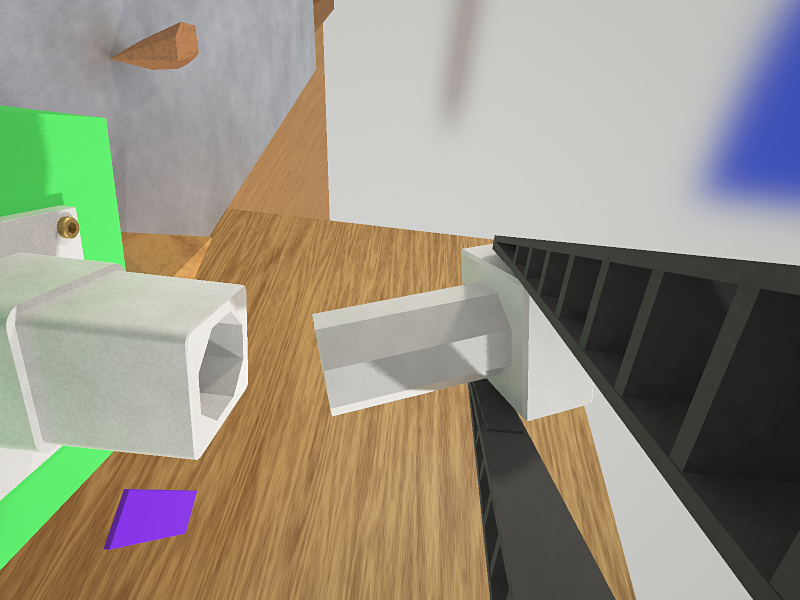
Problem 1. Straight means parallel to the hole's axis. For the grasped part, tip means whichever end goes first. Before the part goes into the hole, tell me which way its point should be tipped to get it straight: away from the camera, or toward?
Away
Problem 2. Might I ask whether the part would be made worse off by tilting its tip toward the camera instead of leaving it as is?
Yes
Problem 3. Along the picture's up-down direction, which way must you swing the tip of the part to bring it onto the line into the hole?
Upward
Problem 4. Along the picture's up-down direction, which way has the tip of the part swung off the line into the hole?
Downward
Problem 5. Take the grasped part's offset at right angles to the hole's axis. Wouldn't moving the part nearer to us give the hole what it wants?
Yes
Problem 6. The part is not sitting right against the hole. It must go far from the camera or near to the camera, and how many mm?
Near to the camera, by 5 mm.
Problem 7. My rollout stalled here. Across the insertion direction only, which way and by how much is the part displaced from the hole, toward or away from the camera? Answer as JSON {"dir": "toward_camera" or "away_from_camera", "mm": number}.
{"dir": "away_from_camera", "mm": 5}
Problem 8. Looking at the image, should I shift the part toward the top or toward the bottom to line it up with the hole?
Shift it toward the bottom of the image.
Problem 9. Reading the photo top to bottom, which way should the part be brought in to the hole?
Toward the bottom
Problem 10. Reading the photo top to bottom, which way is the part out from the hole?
Toward the top
